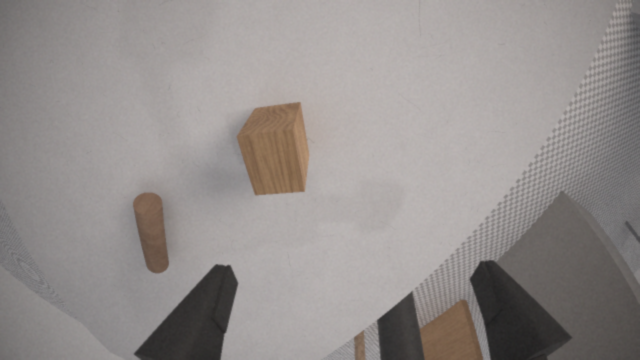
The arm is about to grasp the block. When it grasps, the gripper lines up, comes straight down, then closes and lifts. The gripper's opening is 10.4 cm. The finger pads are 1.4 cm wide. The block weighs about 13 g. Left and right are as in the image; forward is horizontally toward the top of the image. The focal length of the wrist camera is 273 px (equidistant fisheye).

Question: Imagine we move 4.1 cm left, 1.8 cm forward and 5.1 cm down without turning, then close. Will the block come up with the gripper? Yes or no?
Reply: Yes

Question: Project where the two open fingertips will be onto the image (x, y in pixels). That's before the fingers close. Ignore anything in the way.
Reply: (185, 170) and (378, 169)

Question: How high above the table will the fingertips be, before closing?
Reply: 1.1 cm

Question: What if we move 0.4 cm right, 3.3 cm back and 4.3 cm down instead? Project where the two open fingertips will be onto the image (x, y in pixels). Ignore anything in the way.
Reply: (269, 248) and (436, 246)
